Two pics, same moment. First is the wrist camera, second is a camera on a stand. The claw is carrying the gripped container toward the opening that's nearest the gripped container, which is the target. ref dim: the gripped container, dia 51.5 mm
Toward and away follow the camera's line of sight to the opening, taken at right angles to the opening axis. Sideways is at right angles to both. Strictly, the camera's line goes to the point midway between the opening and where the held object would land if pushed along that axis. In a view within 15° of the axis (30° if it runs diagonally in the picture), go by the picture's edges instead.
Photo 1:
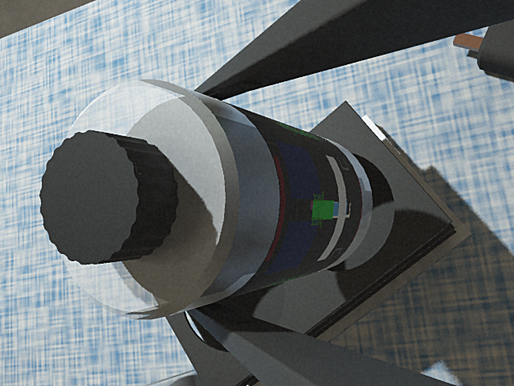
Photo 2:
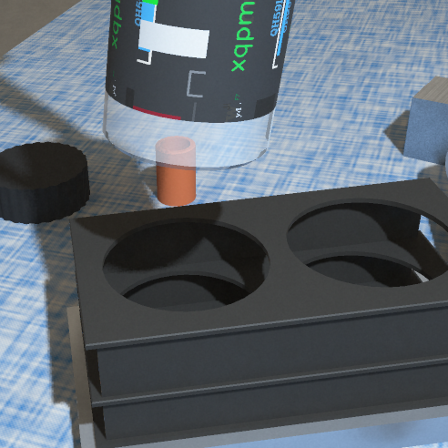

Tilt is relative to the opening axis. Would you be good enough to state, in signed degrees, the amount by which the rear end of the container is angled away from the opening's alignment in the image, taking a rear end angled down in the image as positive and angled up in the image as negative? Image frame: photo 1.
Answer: +9°
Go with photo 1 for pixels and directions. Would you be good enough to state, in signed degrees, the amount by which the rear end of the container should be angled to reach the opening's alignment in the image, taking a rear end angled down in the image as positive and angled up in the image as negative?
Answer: -9°
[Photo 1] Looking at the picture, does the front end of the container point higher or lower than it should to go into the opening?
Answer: higher
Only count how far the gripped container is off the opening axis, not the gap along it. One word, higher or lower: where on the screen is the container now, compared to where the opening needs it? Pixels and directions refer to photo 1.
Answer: lower
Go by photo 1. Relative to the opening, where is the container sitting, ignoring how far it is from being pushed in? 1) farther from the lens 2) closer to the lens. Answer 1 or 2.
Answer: 2
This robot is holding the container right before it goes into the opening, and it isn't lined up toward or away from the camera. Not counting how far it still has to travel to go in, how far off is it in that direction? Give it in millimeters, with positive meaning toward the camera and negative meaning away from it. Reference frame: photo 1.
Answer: +3.1 mm
